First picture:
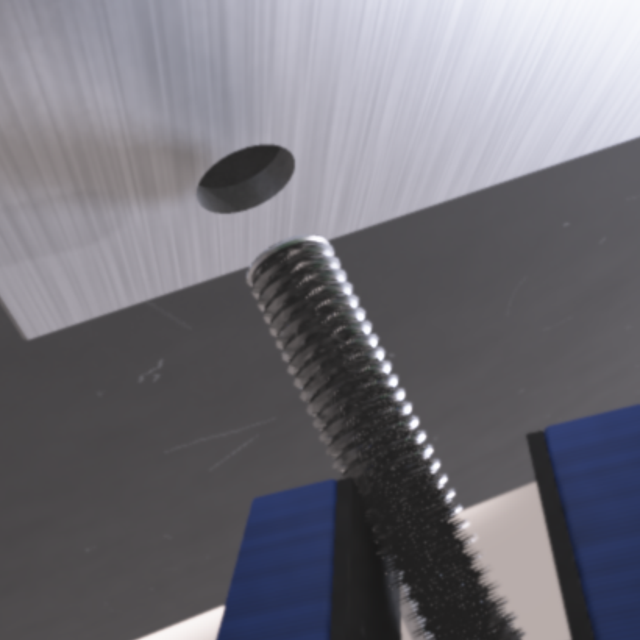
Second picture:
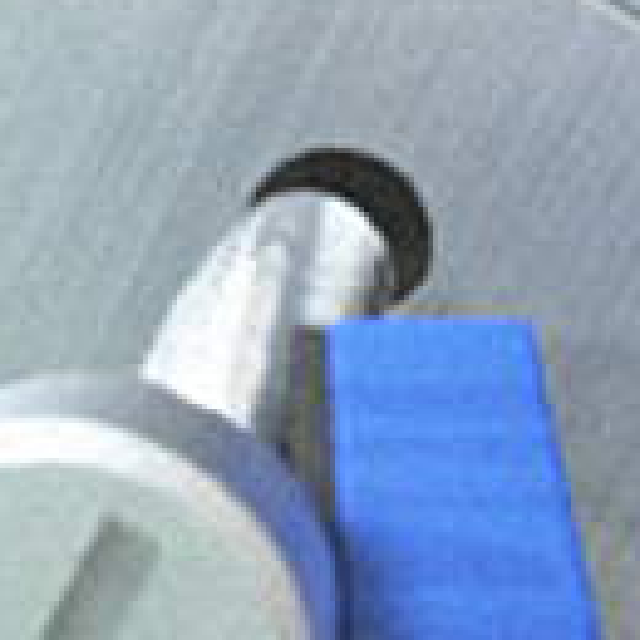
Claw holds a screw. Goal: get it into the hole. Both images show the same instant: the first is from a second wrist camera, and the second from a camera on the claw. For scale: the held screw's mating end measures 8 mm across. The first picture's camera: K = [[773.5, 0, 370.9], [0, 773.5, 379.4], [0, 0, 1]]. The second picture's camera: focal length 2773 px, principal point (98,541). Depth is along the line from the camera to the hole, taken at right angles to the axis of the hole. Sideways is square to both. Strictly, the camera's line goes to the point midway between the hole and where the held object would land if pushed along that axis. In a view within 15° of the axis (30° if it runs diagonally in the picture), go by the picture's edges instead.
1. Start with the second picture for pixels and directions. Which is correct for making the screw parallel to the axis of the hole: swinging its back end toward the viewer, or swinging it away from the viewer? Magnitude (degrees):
0 degrees
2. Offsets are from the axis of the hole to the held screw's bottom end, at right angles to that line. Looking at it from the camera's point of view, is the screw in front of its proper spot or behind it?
front
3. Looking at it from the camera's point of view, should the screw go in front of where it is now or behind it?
behind
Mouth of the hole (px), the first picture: (246,180)
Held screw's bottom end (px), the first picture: (287,259)
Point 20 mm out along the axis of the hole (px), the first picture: (340,375)
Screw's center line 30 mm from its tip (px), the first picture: (443,583)
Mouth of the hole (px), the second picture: (336,242)
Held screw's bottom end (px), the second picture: (306,274)
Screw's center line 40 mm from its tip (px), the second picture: (92,617)
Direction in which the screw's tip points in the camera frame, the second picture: [0.24, -0.36, 0.90]
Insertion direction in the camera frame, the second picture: [0.24, -0.36, 0.90]
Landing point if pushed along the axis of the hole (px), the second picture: (335,227)
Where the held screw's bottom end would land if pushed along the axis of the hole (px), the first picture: (250,183)
